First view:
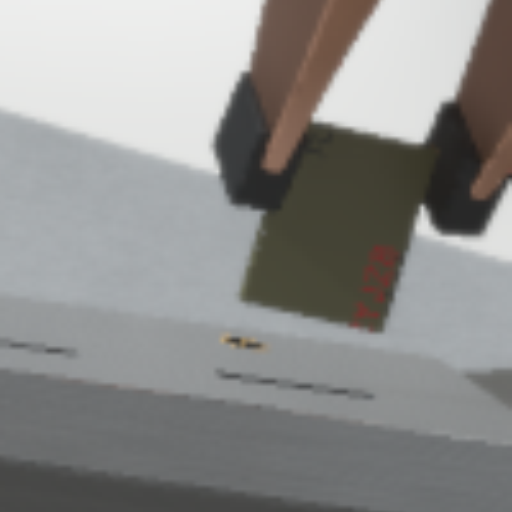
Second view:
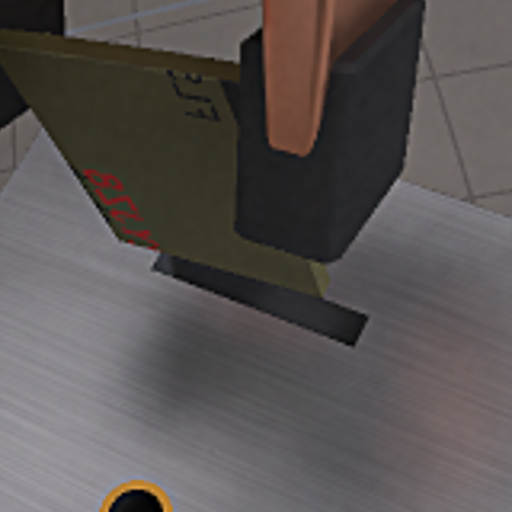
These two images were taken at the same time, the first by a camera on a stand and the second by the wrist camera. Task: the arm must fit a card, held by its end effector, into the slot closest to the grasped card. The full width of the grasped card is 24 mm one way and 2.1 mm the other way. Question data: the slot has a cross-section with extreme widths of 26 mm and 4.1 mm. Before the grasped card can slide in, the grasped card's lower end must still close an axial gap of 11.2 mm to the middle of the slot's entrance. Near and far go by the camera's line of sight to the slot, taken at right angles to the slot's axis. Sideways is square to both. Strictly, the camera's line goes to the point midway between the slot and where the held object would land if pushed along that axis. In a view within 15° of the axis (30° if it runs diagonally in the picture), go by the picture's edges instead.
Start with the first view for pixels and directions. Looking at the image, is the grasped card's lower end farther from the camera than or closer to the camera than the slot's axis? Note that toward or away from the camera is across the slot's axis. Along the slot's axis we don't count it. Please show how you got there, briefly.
The first view: bottom at (309, 316), slot at (295, 385)
The second view: bottom at (220, 260), slot at (256, 291)
Let g be the gap along the axis, d the offset away from the first view's camera, and s the offset to the right in the first view
s ≈ 0.1 mm
In the first view it looks 11.5 mm out along the axis: 0.98 g + 0.19 d = 11.5
In the second view it looks -2.5 mm across the axis (right is positive): -0.89 d - 0.47 s = -2.5
Solving: g = 11.2 mm, d = 2.8 mm
Answer: Farther

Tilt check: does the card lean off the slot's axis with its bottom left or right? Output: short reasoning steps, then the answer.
Bottom at (309, 316)
30 mm back along its center line: (362, 143)
If it were straight, that would be at (345, 140)
The difference has a component of 17.3 px right
At about 6.57 px/mm, that's 17.3 / 6.57 = 2.6 mm
Its upper end leans asin(2.6 / 30) = 5° that way, so its bottom points left
Answer: Left

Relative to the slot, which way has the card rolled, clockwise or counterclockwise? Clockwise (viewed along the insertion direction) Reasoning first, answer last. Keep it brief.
Across its bottom, its midline runs from (239, 300) to (380, 333)
Matched to the slot, that would run from (238, 300) to (381, 333)
So it's rolled about 2° counterclockwise
Answer: Counterclockwise
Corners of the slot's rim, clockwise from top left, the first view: (212, 370), (370, 393), (379, 400), (219, 377)
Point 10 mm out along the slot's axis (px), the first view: (307, 326)
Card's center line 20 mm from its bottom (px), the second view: (158, 142)
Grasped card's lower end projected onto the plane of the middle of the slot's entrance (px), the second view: (239, 307)
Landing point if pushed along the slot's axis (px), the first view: (296, 382)

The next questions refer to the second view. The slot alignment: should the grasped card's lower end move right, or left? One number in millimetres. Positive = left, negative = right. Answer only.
-2.5

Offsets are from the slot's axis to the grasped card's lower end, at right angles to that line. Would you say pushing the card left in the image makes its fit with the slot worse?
Yes
